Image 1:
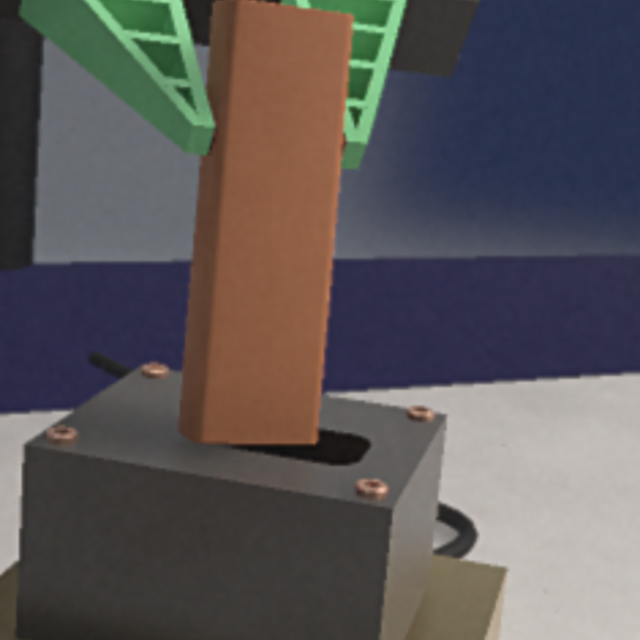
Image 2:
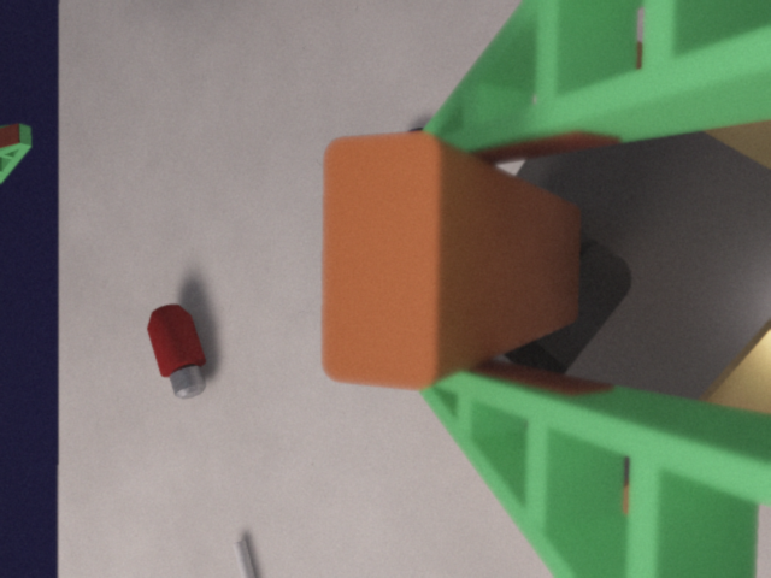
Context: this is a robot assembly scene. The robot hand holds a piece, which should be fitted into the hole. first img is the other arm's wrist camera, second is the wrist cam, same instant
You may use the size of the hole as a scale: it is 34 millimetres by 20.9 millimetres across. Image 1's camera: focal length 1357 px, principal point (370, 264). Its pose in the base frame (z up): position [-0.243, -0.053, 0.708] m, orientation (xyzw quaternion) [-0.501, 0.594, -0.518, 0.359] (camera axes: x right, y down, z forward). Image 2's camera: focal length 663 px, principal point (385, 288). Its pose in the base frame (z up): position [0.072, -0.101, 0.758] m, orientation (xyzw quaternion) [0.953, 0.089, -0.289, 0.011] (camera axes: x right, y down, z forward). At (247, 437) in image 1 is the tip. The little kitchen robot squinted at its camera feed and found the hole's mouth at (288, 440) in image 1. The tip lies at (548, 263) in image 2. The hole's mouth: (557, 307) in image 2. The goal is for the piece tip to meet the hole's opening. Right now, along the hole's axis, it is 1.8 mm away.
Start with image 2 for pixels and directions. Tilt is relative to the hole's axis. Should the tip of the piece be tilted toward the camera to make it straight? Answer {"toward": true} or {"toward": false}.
{"toward": true}
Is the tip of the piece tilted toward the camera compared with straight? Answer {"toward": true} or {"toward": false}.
{"toward": false}
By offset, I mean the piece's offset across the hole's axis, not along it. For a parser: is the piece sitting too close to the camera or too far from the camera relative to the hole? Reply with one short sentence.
It is too far from the camera.
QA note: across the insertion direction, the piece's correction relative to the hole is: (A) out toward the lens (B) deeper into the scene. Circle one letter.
A
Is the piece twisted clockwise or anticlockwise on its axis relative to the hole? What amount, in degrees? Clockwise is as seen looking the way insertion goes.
anticlockwise, 35°
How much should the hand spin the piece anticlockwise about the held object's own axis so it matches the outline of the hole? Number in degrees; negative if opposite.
-35
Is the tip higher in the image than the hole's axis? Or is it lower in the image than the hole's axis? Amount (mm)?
higher, 9.5 mm
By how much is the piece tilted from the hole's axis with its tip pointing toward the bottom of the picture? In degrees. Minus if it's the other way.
-3
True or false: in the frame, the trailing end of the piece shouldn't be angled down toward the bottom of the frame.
True
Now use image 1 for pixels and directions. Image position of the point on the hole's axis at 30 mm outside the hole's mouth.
(299, 301)
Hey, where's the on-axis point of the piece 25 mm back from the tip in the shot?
(257, 316)
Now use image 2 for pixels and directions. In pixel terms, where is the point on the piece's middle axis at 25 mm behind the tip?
(521, 263)
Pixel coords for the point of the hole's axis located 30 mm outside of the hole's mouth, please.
(503, 305)
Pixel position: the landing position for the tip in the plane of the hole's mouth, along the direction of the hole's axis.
(551, 264)
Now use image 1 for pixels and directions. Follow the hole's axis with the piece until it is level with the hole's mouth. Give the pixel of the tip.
(246, 445)
